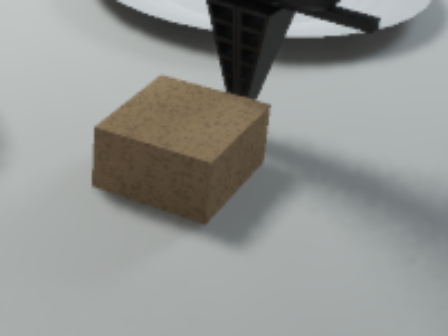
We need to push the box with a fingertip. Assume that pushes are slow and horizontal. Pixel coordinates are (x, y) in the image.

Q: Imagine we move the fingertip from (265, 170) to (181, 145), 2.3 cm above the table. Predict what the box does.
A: It slides, and turns clockwise by about 15° (seen from above).
